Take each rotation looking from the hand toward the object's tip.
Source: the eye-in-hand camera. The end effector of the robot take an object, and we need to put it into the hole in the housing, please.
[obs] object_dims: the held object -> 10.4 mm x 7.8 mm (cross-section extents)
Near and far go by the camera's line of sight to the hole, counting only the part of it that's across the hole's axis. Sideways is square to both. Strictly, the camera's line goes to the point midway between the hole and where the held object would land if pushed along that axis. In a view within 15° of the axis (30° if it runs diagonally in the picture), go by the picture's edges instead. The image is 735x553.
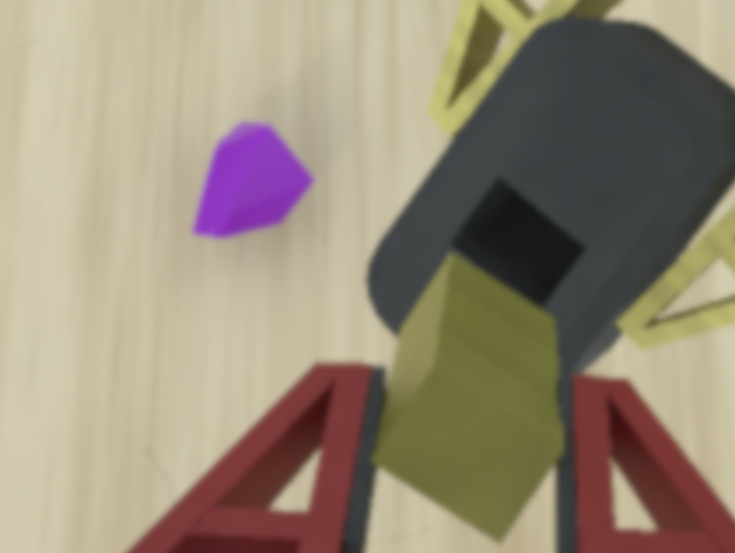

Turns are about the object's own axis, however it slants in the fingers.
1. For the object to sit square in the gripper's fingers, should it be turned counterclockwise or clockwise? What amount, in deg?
30° counterclockwise
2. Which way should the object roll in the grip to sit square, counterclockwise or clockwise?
counterclockwise
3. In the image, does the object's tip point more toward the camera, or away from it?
away
